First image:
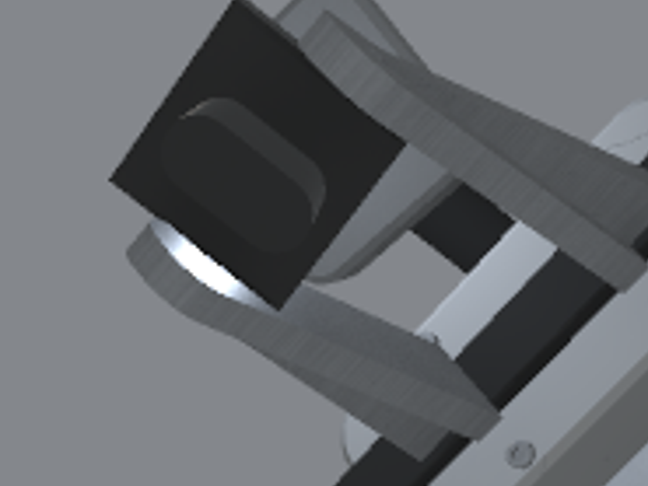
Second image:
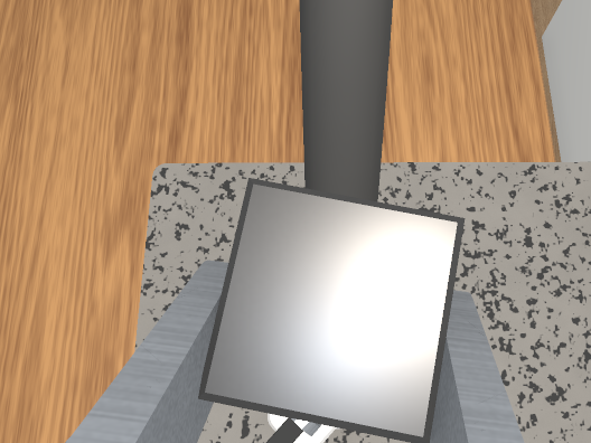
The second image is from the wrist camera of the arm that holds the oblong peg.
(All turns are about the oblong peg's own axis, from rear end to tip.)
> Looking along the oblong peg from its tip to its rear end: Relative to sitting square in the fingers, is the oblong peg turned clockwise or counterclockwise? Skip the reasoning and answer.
Counterclockwise

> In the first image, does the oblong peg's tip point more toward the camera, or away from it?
Toward

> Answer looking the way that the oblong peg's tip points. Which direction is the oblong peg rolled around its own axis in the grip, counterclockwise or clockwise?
Clockwise
